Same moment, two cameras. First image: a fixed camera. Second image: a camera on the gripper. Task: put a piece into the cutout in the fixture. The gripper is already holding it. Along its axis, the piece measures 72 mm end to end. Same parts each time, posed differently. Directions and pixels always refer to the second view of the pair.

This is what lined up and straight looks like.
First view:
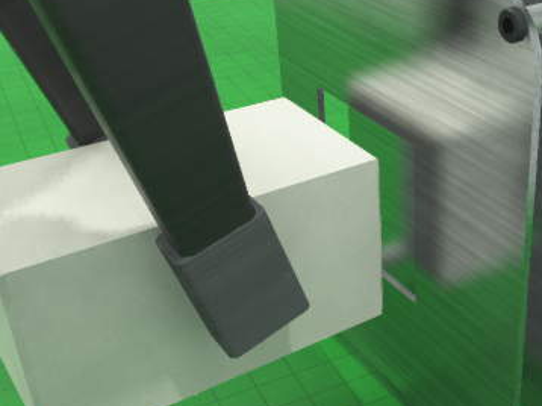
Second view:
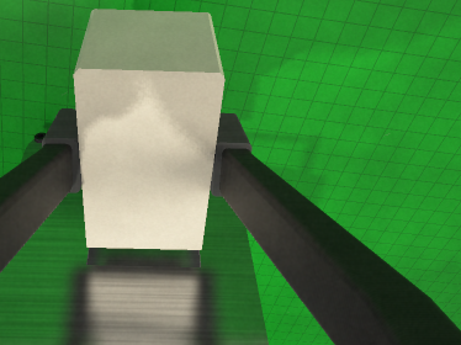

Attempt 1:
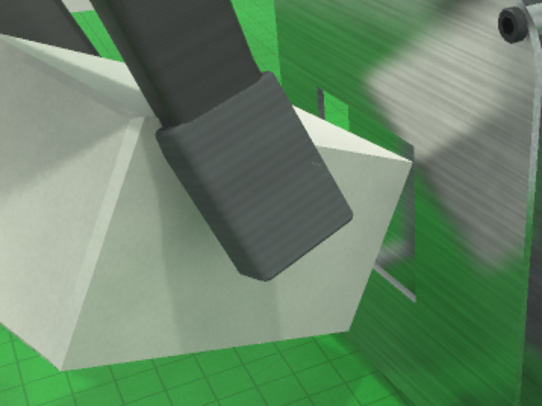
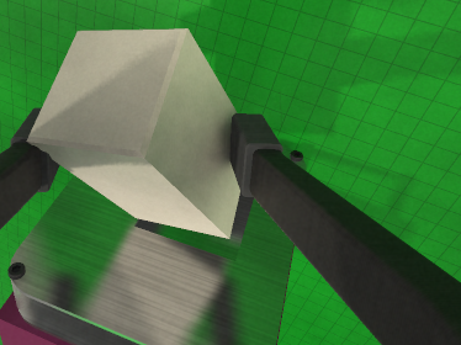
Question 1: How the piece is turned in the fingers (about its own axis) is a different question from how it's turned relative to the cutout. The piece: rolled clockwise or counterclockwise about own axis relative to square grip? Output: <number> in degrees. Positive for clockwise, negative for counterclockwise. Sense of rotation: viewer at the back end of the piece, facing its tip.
+18

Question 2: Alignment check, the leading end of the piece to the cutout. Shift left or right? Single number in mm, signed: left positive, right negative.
-3

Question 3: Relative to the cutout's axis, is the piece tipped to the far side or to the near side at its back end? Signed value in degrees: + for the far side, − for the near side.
-25

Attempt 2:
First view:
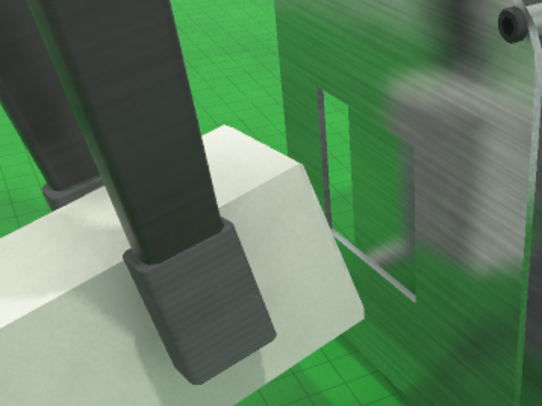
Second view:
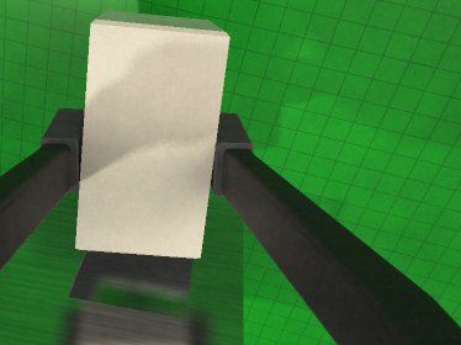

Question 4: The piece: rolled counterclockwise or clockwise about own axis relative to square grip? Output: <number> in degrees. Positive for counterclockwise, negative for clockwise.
+1

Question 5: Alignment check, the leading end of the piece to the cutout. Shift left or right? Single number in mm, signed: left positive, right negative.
0

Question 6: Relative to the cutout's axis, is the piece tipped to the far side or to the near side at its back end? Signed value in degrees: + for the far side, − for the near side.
+14

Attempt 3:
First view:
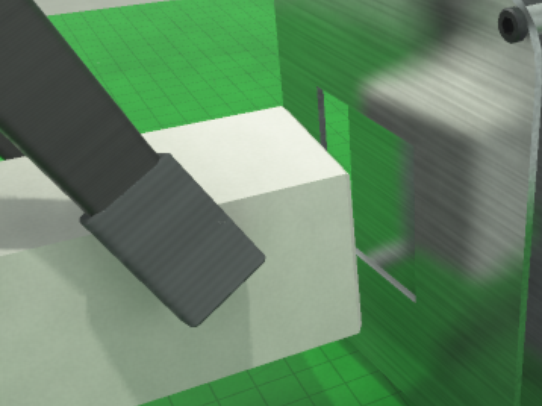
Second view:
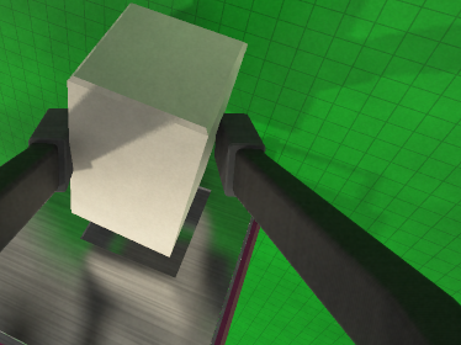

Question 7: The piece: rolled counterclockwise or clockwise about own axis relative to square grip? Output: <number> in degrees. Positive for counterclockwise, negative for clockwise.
-22

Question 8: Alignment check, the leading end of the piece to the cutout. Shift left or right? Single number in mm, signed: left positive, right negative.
-2

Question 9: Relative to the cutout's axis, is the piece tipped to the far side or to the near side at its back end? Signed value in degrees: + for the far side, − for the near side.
-4

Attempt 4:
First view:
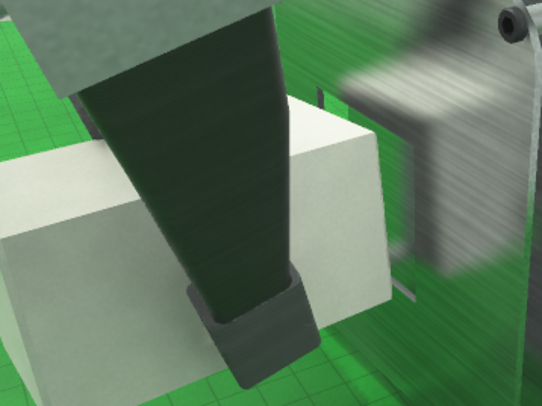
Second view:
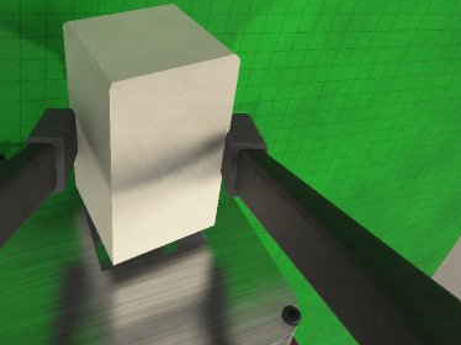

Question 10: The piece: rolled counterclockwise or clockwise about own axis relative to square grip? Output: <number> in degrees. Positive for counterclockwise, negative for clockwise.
+26

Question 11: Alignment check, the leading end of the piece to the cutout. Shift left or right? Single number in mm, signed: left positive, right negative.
+1

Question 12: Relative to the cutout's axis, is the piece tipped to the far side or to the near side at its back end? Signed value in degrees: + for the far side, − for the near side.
0
